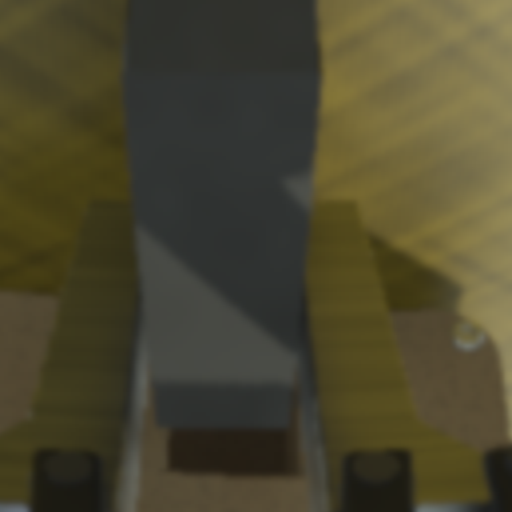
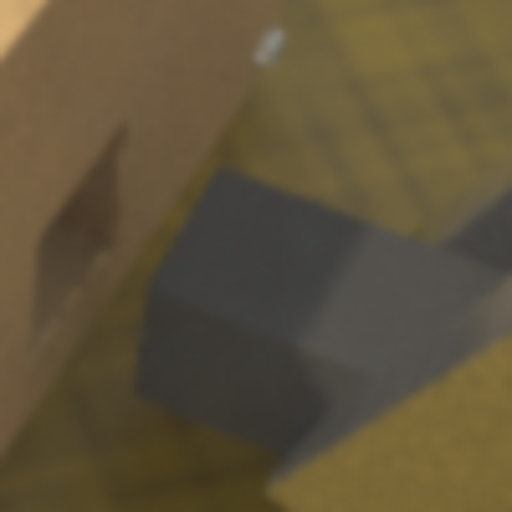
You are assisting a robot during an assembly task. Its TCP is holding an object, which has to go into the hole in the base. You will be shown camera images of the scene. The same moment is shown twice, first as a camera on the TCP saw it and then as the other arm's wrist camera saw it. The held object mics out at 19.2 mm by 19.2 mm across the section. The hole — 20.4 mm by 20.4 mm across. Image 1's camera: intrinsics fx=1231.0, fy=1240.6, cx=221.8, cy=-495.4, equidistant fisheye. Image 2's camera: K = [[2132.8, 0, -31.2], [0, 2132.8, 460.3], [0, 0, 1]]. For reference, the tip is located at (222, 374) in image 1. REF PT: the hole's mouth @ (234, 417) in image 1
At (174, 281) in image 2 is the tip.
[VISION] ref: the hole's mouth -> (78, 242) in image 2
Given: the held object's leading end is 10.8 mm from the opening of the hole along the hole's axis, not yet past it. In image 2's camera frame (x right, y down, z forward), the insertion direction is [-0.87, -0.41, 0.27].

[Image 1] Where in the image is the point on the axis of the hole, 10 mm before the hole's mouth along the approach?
(238, 392)
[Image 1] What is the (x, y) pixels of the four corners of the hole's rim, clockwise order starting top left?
(172, 360), (299, 364), (300, 475), (165, 470)
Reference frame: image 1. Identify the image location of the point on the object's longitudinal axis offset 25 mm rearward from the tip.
(222, 299)
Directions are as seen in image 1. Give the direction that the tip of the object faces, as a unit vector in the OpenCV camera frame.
[0.00, 0.91, 0.41]
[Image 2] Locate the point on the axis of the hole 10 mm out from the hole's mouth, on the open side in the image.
(160, 277)
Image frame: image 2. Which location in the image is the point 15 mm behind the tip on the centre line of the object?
(300, 331)
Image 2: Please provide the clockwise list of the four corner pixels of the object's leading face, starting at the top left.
(215, 170), (198, 276), (133, 389), (146, 286)
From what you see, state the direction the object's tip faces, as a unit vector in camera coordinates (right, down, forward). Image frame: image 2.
[-0.89, -0.38, 0.24]
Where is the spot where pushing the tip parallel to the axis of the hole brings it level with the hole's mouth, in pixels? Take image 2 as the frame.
(87, 244)
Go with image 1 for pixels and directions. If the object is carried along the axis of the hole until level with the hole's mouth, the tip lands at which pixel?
(219, 402)
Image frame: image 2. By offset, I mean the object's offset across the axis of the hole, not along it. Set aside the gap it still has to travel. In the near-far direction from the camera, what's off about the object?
It's too far from the camera.
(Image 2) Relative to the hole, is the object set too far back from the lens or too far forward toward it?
Too far back from the lens, 4 mm.
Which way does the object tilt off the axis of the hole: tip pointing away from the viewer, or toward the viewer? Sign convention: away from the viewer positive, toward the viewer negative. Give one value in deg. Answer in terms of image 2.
-2
